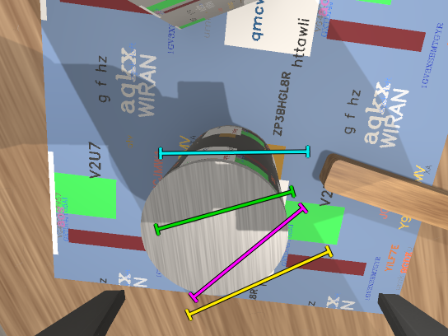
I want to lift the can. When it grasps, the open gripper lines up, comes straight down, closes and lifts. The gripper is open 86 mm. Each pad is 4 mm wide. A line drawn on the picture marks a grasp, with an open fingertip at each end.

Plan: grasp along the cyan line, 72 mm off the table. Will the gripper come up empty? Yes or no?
Yes
